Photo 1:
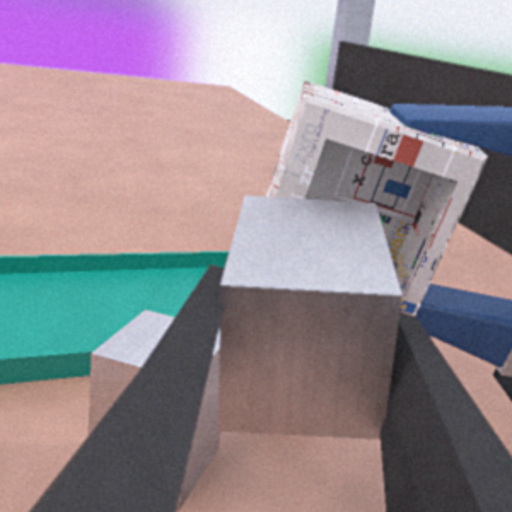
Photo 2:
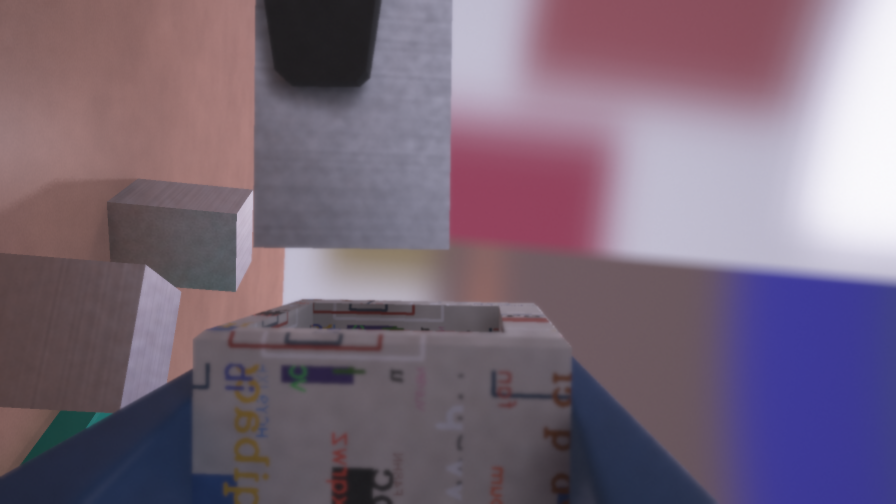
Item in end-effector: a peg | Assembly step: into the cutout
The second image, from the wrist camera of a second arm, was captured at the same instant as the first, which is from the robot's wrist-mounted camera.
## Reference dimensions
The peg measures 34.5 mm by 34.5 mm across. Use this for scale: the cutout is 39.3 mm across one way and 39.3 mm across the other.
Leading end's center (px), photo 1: [306, 258]
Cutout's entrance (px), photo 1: [368, 222]
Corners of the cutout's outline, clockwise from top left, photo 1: [325, 138], [458, 181], [406, 298], [282, 261]
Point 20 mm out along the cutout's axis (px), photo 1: [375, 252]
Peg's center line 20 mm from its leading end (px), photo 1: [306, 294]
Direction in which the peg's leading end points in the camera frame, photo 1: [0.00, -0.36, 0.93]
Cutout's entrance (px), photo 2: [392, 315]
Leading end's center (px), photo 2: [349, 247]
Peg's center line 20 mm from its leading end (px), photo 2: [350, 149]
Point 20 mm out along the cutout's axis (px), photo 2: [393, 203]
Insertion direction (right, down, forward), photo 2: [-0.01, 1.00, 0.02]
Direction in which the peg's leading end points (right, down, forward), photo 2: [-0.01, 1.00, 0.02]
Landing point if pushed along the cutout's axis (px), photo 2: [348, 305]
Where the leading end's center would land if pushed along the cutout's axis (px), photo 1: [306, 240]

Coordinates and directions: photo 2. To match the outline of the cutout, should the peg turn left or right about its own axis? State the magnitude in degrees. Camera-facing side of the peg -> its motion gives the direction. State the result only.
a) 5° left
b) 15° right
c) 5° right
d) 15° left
d

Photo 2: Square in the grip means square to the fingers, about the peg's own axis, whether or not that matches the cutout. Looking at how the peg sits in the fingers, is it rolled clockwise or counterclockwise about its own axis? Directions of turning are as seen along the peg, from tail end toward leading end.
Counterclockwise

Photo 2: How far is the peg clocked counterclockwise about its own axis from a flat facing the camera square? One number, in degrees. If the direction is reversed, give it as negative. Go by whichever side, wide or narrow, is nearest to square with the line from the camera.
3

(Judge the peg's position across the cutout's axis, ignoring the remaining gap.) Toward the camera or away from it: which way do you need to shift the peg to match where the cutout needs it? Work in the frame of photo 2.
Toward

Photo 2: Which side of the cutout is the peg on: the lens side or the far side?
the far side
